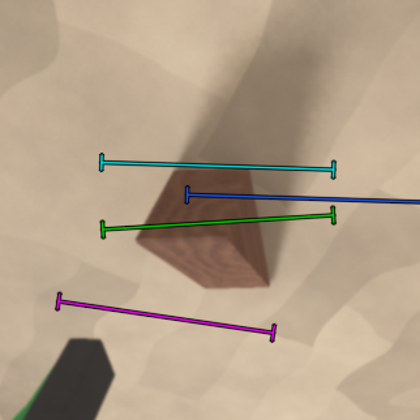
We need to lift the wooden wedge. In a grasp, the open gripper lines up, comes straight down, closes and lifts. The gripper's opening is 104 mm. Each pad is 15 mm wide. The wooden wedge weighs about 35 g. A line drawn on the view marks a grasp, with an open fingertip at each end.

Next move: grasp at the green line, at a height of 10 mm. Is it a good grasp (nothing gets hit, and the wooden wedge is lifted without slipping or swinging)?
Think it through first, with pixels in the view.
Open fingertips: (102, 229) and (333, 215)
Way in: clear.
The fingers overlap it by 28 mm from their tips.
Width at the pads: 33 mm
Once gripped, the pads press on it head-on.
Weight: about 35 g
Center of mass: (214, 236), 3 mm horizontally from the middle of where it's gripped
The pads can hold that.
Answer: Yes
